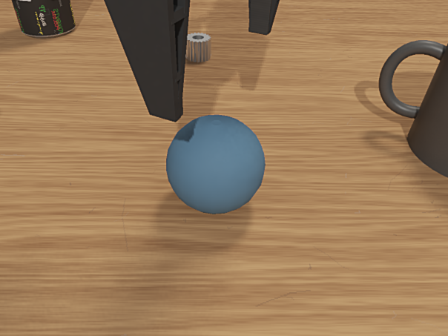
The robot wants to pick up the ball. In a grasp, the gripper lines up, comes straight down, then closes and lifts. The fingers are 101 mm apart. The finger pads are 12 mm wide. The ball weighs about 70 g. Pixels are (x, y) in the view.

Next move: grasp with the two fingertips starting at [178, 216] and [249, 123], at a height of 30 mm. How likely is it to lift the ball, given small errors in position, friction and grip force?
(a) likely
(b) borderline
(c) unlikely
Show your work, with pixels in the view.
Way in: clear.
The fingers overlap it by 31 mm from their tips.
Width at the pads: 60 mm
Once gripped, the pads press on it head-on.
Weight: about 70 g
Center of mass: [215, 164], 1 mm horizontally from the middle of where it's gripped
The pads can hold that.
Answer: a
